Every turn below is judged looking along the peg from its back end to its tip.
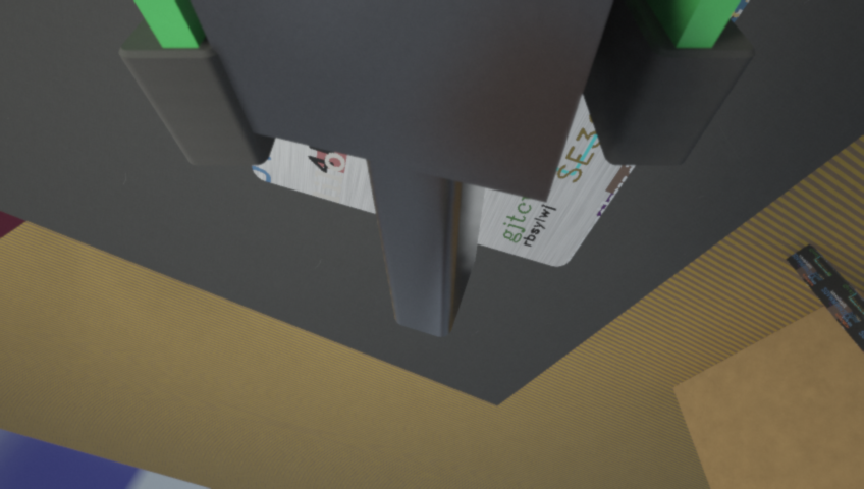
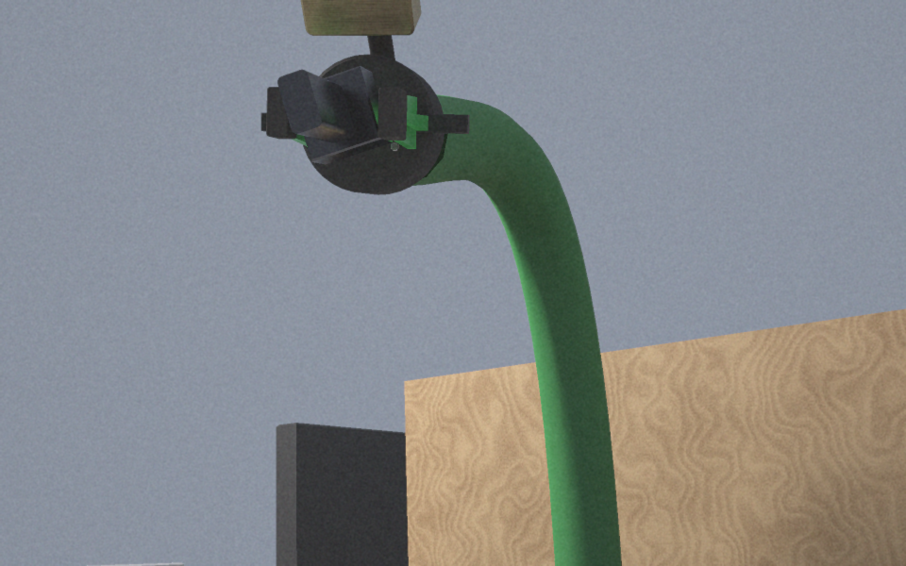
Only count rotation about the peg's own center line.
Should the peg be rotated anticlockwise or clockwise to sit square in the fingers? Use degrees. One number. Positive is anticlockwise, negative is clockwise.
19
